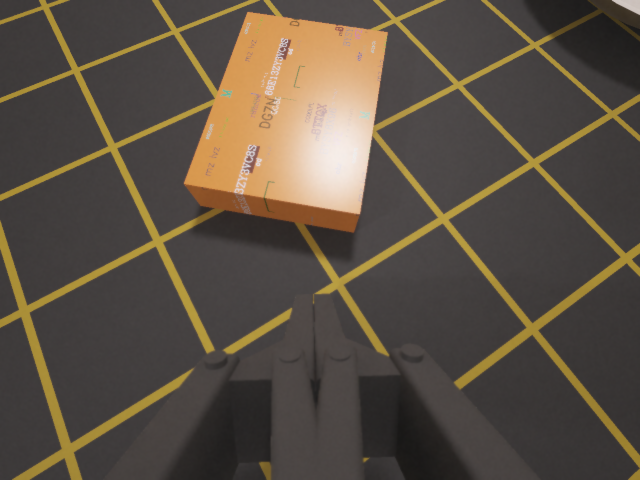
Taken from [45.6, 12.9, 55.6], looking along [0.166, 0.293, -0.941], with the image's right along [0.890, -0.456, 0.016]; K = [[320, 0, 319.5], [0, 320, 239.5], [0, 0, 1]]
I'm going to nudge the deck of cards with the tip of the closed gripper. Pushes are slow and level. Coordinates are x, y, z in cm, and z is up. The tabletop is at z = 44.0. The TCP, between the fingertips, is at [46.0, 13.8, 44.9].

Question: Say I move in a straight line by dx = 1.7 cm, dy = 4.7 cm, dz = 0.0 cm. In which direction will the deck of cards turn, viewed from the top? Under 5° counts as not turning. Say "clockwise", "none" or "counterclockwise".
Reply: none
